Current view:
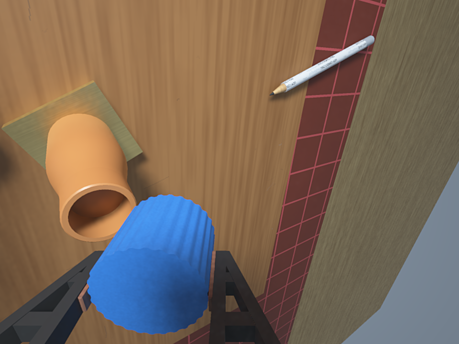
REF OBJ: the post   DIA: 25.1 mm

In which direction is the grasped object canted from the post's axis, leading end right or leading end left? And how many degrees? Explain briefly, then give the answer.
Leading end at (171, 233)
20 mm back along its center line: (155, 277)
If it were straight, that would be at (194, 273)
The difference has a component of 38.2 px left
At about 3.71 px/mm, that's 38.2 / 3.71 = 10.3 mm
Its back end leans asin(10.3 / 20) = 31° that way, so its leading end points right
So: right, 31 degrees

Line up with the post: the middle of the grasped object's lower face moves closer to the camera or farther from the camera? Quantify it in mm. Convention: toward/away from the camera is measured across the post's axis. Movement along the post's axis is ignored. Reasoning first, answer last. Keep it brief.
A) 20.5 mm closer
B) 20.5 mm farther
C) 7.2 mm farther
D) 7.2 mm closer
Leading end at (171, 233), post at (101, 214)
Gap along the axis ≈ 17.5 mm
Pushed straight on, it lands at (156, 207)
Its miss has a component of 15.1 px farther from the camera
Scale that way ≈ 2.1 px/mm
Offset = 15.1 / 2.1 = 7.2 mm
So: D

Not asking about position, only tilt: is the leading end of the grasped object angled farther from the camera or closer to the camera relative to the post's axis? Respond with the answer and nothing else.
farther
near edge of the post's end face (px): (88, 188)
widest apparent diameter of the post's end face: 76 px
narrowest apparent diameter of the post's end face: 55 px
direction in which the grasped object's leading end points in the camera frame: [0.00, -0.40, 0.92]
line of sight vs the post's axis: 34 degrees
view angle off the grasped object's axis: 40 degrees
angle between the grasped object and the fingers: 0 degrees
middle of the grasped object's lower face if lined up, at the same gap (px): (109, 244)
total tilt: 33 degrees
